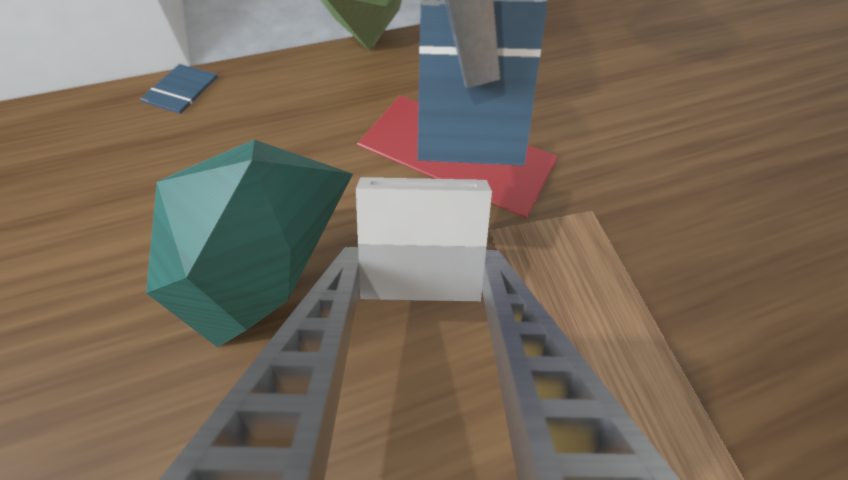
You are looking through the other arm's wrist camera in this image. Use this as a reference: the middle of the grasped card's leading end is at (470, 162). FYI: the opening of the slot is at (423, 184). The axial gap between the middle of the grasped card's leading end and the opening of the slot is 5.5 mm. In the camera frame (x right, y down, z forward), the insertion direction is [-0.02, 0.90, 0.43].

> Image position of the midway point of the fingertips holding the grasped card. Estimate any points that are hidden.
(479, 81)
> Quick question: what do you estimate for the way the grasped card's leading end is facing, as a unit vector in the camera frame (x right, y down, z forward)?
[-0.02, 0.89, 0.46]
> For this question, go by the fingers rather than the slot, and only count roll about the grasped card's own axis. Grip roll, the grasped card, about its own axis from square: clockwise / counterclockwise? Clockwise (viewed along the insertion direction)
Clockwise
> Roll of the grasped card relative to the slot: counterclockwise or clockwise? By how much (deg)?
Clockwise, 5°
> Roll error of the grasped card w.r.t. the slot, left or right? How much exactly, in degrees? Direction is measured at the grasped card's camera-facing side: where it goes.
Left, 5°
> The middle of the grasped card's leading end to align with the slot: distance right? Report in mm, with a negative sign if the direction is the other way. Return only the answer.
-10.4
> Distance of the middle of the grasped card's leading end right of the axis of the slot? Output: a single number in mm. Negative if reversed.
+10.4
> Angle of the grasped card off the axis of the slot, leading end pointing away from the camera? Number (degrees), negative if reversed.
+2
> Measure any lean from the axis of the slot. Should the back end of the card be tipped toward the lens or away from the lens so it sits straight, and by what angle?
Away from the lens, 2°
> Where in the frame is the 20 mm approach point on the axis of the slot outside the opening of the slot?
(426, 93)
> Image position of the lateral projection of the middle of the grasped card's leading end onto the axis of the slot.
(424, 160)
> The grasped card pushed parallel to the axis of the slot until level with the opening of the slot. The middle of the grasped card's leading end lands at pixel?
(468, 185)
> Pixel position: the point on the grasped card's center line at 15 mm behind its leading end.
(475, 92)
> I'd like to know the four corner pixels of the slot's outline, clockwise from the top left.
(371, 181), (475, 183), (477, 186), (370, 184)
